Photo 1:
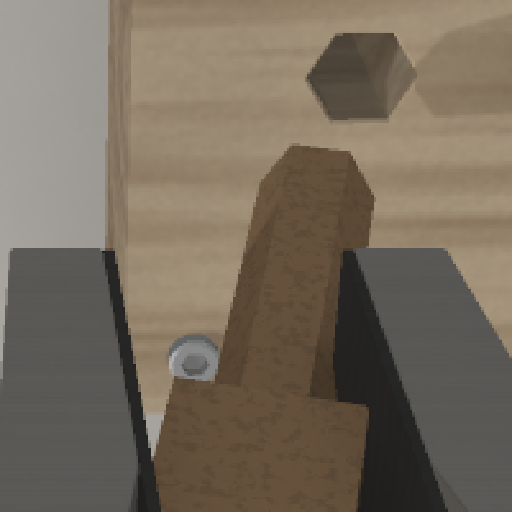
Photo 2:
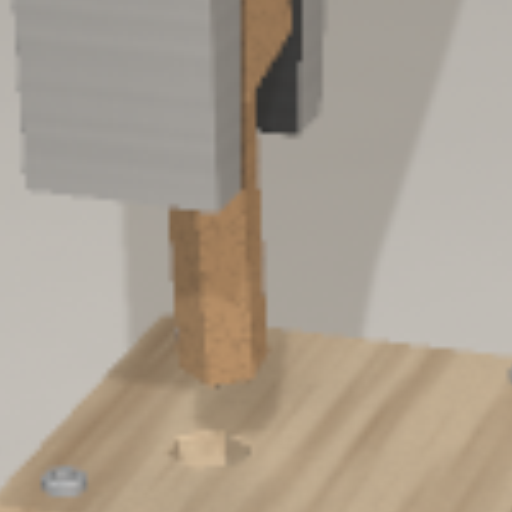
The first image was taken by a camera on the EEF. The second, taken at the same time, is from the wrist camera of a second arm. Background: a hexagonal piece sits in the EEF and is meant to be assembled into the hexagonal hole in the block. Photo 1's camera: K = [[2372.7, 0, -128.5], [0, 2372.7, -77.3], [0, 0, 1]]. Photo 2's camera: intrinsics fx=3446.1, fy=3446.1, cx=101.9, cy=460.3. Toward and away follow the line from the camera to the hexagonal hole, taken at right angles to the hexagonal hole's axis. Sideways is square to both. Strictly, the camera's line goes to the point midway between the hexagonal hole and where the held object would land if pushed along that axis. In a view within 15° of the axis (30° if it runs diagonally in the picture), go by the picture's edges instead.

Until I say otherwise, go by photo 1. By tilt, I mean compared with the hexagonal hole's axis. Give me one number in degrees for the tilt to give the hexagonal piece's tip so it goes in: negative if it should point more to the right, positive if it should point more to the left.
+15°

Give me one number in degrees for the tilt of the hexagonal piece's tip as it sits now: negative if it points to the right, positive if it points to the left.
-15°

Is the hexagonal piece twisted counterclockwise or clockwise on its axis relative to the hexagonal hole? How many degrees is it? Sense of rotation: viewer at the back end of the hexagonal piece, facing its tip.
2 deg clockwise

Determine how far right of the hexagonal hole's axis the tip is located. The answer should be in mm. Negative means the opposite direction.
-6.1

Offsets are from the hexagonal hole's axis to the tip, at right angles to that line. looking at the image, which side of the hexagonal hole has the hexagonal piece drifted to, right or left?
left

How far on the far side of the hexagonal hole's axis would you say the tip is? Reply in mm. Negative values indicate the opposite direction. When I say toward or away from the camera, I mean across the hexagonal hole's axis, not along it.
1.0

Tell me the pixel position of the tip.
(317, 188)

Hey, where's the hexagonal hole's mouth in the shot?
(363, 78)

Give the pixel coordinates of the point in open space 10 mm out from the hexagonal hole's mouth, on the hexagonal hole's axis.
(389, 140)

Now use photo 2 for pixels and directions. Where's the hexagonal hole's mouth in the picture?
(210, 449)

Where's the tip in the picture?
(223, 362)

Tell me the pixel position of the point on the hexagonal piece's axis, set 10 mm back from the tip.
(218, 274)

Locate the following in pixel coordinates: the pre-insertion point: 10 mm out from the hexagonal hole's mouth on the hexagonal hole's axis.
(209, 351)

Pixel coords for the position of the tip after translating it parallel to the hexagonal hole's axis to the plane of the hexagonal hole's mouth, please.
(223, 475)

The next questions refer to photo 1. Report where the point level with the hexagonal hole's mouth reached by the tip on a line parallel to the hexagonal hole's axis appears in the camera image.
(292, 115)
